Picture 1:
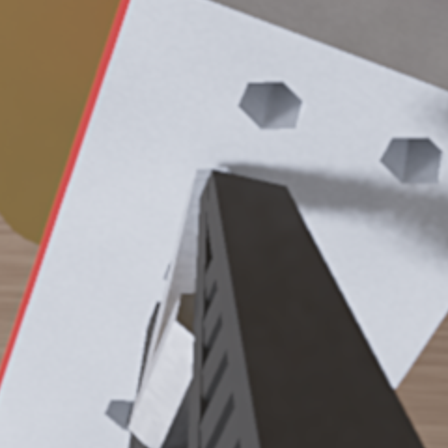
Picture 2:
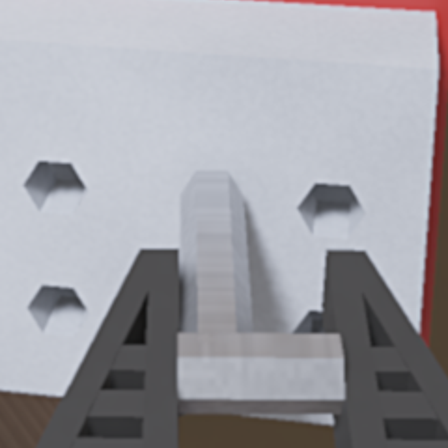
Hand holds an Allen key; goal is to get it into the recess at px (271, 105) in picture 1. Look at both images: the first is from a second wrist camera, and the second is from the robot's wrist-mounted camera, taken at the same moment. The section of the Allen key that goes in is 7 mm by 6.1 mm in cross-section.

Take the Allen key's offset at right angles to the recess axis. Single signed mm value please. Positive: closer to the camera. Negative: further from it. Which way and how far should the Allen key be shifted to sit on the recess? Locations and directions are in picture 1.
13

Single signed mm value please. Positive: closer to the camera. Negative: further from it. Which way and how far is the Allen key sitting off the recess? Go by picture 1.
-13

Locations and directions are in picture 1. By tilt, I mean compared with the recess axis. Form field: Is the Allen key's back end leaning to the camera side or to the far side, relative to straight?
The back end leans 8° to the camera side.

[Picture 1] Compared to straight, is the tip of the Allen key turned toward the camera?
No

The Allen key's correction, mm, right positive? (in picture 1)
3 mm

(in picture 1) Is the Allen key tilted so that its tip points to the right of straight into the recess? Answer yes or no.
no

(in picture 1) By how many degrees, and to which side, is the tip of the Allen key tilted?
3° to the left

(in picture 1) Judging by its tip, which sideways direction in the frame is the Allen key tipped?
Left
